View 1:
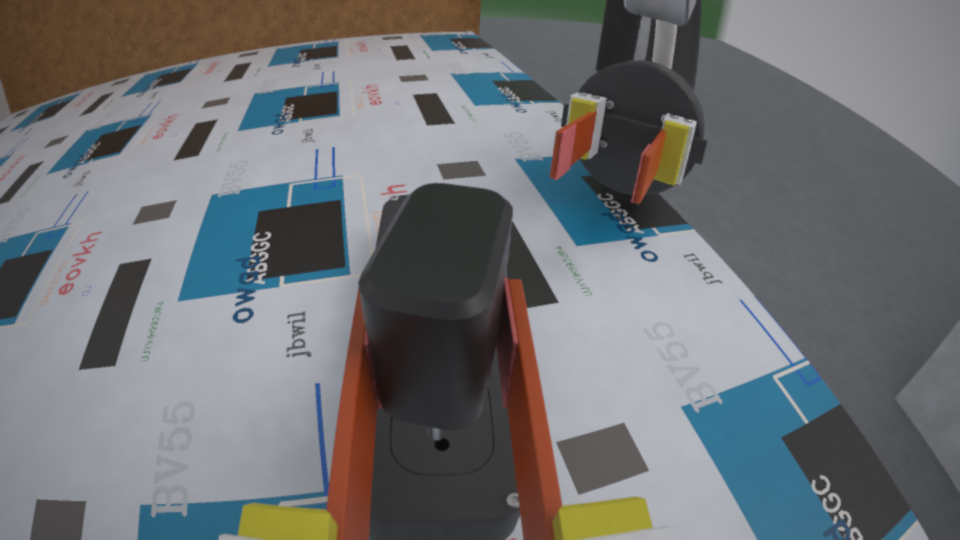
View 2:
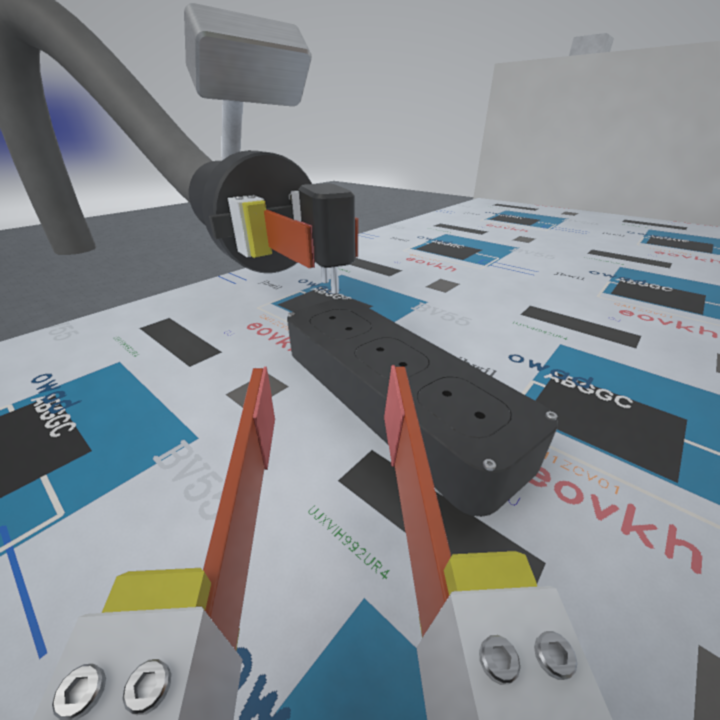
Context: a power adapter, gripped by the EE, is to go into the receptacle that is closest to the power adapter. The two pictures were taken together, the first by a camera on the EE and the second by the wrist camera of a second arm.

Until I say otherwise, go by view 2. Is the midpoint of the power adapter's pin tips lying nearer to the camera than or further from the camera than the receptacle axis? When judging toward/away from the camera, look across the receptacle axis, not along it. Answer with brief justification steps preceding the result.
View 2: tip at [330, 287], receptacle at [340, 323]
View 1: tip at [444, 404], receptacle at [441, 418]
Let g be the gap along the axis, d the offset away from view 2's camera, and s the offset to the right in view 2
s ≈ -5.5 mm
In view 2 it looks 22.5 mm out along the axis: 0.88 g + 0.47 d + 0.01 s = 22.5
In view 1 it looks 3.8 mm out along the axis: 0.52 g - 0.72 d + 0.46 s = 3.8
Solving: g = 21.9 mm, d = 7.0 mm
Final answer: further
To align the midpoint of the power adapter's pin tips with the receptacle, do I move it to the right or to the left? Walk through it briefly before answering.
Tip at [330, 287], receptacle at [340, 323]
Gap along the axis ≈ 21.8 mm
Pushed straight in, it lands at [331, 318]
Its miss has a component of 8.4 px to the left
Scale that way ≈ 1.53 px/mm
Offset = 8.4 / 1.53 = 5.5 mm
Final answer: right
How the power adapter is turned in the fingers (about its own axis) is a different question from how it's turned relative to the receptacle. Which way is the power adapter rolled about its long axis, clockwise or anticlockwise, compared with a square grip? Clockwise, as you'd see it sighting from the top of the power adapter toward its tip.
clockwise
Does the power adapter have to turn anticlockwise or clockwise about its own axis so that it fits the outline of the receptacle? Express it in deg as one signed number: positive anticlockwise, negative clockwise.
14
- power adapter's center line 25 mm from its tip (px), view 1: [443, 344]
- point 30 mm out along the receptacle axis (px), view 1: [440, 360]
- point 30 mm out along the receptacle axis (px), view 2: [338, 278]
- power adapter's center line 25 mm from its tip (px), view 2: [328, 247]
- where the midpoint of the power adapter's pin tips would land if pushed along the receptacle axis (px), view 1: [444, 442]
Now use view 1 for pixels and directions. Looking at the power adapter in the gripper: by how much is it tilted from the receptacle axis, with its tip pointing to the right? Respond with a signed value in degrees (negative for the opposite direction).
0
